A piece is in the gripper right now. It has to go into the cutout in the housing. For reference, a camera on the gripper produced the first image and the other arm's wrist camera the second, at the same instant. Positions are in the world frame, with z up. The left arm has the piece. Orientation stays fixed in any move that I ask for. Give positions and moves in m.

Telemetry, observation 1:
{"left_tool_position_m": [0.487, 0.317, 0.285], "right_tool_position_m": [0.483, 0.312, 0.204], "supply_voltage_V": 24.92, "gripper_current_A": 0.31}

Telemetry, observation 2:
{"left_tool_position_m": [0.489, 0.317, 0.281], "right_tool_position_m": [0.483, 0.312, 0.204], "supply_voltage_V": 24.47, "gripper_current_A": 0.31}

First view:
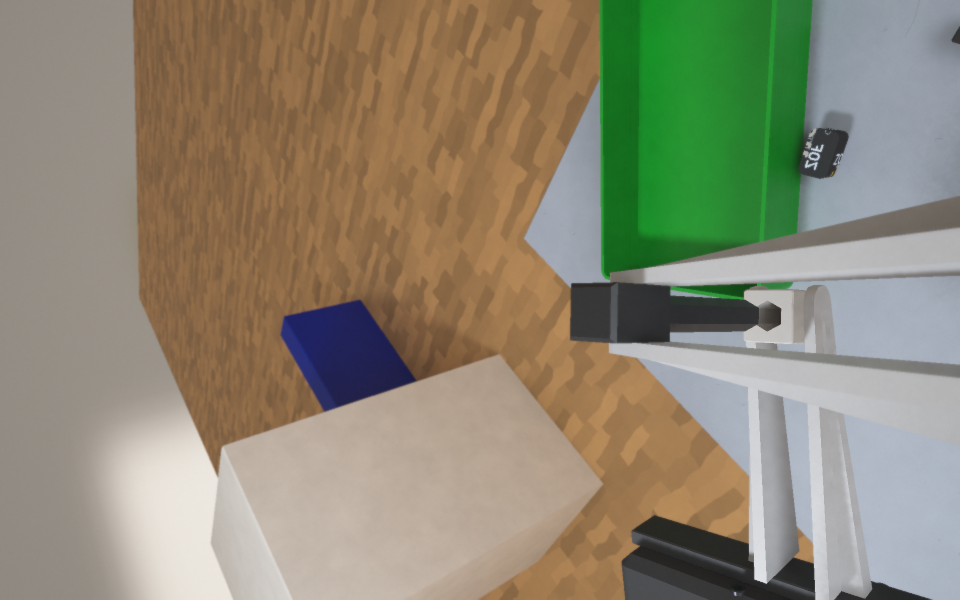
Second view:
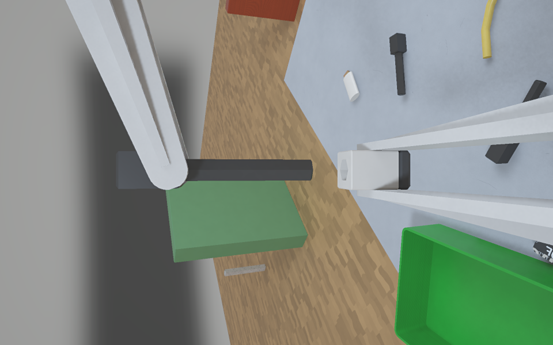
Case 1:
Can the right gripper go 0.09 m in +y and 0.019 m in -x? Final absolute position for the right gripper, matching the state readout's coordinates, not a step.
[0.464, 0.402, 0.204]
